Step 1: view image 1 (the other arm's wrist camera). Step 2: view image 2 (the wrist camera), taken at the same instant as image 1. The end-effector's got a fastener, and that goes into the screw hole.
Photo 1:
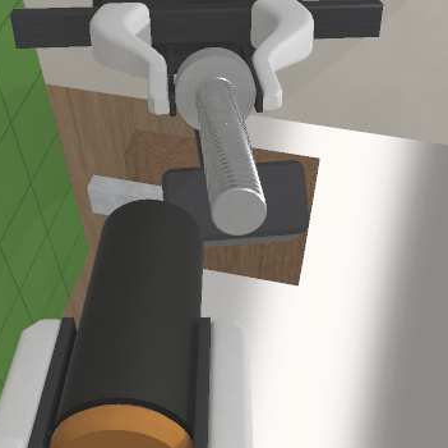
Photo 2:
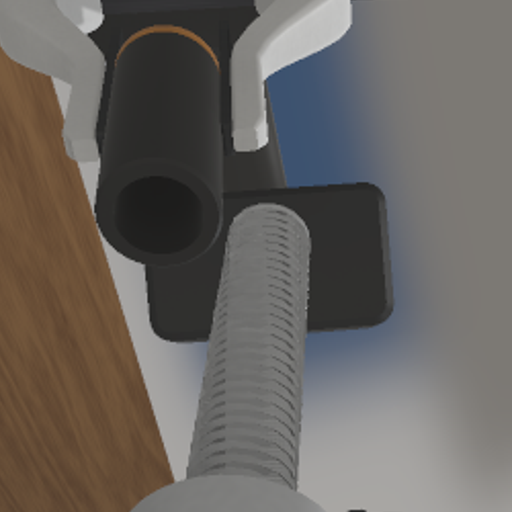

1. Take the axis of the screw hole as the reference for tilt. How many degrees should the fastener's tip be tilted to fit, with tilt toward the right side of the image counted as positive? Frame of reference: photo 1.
-5°
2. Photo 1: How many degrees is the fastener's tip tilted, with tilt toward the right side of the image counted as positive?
5°
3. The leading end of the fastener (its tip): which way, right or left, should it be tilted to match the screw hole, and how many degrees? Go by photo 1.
Left, 5°
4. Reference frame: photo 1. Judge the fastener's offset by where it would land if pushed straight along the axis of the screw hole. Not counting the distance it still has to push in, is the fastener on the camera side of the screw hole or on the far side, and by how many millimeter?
On the far side, 1.2 mm.
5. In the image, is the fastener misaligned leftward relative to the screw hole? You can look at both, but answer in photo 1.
No
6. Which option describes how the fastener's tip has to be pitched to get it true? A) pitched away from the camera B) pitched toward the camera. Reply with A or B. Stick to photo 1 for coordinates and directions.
A
